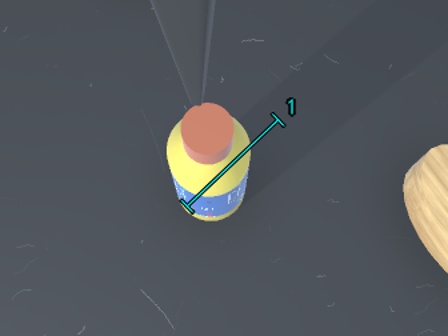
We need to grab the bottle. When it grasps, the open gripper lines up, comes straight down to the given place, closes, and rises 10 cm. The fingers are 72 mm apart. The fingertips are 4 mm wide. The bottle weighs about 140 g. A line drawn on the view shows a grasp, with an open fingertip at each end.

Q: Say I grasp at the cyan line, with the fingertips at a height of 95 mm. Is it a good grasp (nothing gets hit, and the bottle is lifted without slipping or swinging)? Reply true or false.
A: false
